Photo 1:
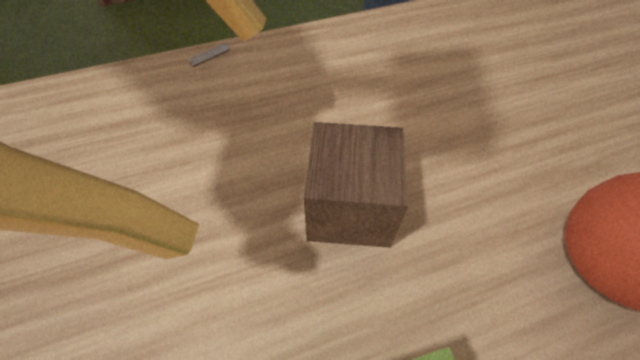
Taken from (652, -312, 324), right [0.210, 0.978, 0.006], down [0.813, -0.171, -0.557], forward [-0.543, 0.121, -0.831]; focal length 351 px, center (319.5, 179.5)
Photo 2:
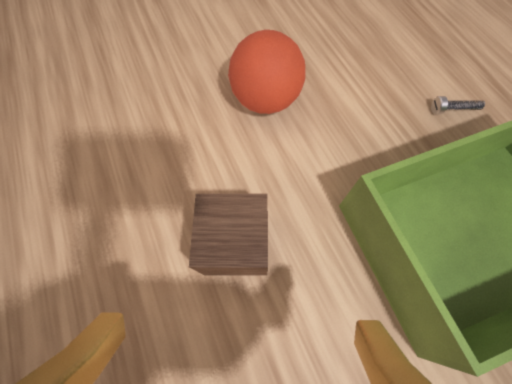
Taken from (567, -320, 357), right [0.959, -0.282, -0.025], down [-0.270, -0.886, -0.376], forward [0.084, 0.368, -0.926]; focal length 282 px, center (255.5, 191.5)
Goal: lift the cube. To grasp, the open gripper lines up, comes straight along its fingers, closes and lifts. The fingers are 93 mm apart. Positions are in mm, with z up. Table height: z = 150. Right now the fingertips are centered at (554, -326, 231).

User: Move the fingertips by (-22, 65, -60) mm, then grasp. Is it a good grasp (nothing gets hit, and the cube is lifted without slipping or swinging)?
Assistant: No.

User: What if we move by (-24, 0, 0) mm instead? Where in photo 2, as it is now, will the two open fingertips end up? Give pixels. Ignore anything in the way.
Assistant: (65, 344) and (298, 352)

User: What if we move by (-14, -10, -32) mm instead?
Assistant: (126, 352) and (316, 359)

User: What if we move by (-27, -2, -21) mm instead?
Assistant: (88, 345) and (288, 352)
